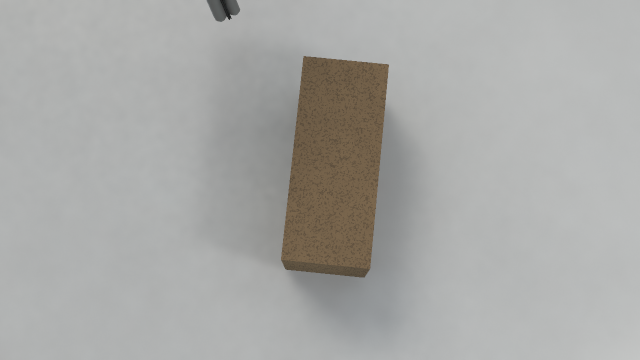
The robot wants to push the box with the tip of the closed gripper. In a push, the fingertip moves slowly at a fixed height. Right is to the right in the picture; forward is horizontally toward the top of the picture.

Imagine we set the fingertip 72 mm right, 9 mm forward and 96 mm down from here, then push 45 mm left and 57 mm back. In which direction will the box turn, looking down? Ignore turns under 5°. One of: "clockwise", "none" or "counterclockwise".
counterclockwise
